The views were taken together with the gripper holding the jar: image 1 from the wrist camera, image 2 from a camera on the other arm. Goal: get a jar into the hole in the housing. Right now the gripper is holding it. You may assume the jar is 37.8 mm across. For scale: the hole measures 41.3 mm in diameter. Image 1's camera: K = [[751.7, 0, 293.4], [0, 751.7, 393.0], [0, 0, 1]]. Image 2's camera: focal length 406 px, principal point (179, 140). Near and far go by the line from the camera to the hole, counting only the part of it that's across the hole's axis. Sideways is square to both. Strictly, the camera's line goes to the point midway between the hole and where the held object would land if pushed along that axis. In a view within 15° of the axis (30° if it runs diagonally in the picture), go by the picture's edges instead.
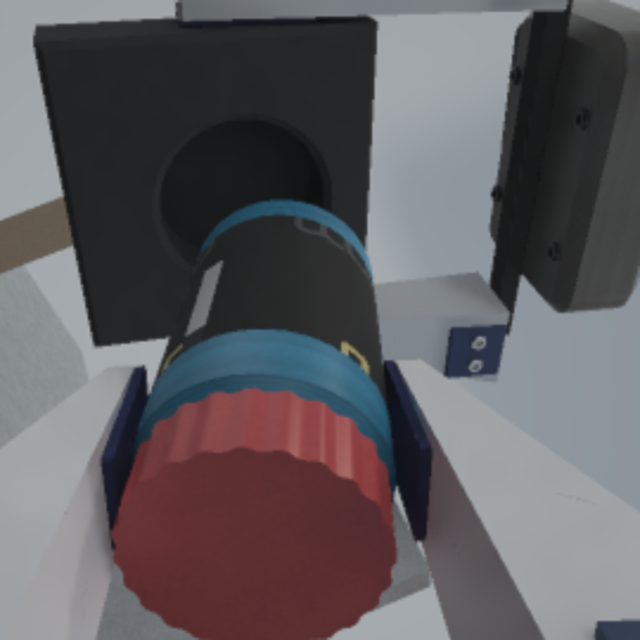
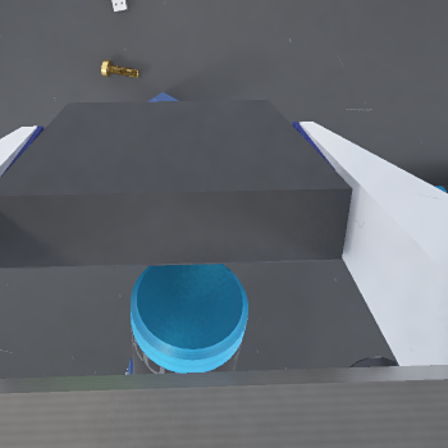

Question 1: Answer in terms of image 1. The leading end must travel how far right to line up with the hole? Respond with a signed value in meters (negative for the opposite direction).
-0.0006

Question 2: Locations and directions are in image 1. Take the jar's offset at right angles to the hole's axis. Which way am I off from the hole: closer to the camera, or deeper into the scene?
Deeper into the scene.

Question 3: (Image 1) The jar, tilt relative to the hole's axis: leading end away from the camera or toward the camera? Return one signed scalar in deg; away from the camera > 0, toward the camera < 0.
8

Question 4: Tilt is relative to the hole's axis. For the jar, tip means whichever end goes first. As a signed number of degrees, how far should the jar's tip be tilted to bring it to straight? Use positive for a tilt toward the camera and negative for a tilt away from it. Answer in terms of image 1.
+8°

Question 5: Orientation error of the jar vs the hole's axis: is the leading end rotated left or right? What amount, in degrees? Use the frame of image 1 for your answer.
Right, 13 deg

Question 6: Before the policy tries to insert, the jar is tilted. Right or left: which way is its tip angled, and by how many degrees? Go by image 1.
Right, 13 degrees

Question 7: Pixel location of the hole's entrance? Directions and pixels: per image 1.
(244, 207)

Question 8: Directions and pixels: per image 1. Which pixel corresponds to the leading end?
(283, 282)

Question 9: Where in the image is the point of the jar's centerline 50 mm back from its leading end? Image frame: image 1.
(268, 420)

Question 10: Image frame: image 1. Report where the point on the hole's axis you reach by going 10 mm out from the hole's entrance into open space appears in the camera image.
(252, 223)

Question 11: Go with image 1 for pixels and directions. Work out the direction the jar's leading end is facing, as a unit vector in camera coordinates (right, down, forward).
[0.04, -0.56, 0.83]

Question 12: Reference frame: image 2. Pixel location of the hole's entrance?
(177, 199)

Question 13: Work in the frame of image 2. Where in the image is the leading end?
(189, 296)

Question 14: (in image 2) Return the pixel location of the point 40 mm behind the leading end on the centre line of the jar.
(183, 359)

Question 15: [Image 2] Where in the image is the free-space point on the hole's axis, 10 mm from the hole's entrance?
(177, 228)

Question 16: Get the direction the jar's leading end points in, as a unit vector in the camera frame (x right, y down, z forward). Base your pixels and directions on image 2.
[0.04, -0.81, -0.58]

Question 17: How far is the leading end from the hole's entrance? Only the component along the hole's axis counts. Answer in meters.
0.0338 m

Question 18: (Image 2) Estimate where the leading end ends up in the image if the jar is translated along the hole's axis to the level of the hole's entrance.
(189, 202)

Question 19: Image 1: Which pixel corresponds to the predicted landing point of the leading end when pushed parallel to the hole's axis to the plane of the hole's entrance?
(253, 219)
